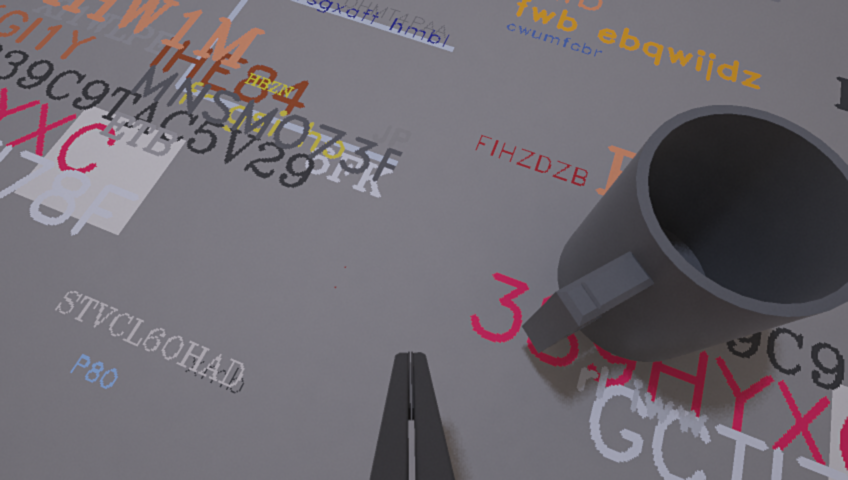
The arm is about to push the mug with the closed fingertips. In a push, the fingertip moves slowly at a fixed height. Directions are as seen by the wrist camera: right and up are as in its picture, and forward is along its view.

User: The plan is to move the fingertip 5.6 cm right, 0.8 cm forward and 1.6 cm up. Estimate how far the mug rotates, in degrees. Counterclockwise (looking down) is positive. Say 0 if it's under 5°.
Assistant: 0
